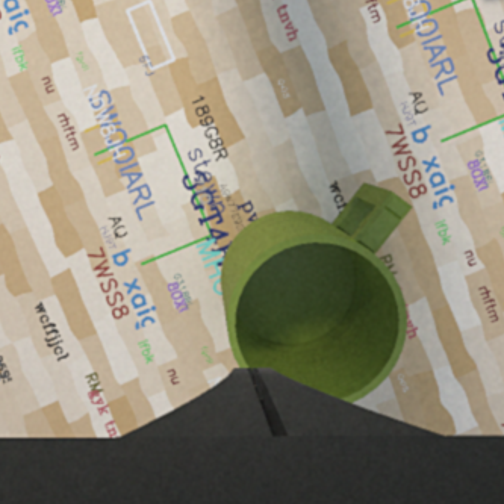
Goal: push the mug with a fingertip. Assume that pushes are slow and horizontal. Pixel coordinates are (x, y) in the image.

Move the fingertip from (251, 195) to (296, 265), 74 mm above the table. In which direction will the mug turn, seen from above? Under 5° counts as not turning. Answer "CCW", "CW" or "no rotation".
no rotation

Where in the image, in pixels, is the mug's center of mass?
(306, 286)

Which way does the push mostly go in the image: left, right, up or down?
down
